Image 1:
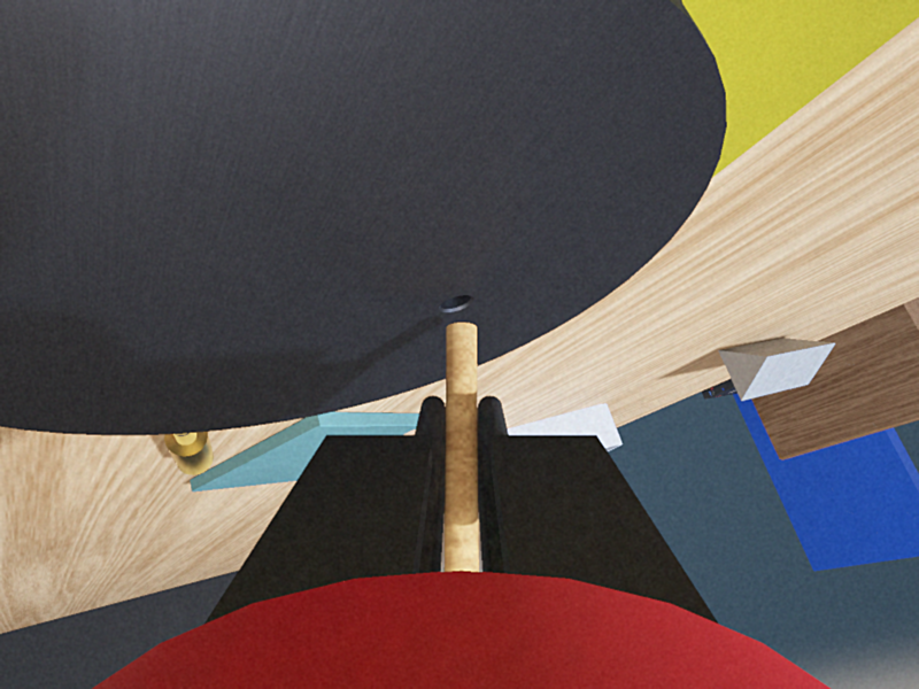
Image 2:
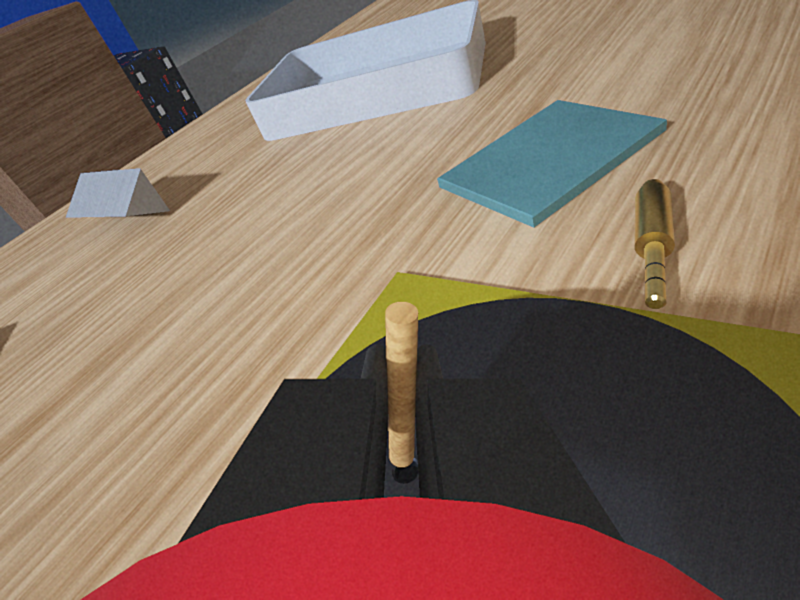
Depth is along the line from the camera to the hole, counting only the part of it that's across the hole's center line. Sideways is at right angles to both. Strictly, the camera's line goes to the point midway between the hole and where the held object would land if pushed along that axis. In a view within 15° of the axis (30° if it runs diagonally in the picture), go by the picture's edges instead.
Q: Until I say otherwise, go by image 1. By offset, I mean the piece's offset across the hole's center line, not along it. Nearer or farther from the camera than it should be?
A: farther

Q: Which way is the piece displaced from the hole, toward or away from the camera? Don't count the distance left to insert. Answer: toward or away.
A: away

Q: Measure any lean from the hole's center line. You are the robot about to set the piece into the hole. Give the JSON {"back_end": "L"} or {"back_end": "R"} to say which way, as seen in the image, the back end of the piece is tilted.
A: {"back_end": "L"}

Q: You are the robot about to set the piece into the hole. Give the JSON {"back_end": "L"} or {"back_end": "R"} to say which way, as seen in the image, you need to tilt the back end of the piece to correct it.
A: {"back_end": "R"}

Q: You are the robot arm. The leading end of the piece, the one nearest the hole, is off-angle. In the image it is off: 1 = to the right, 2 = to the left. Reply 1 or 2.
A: 1
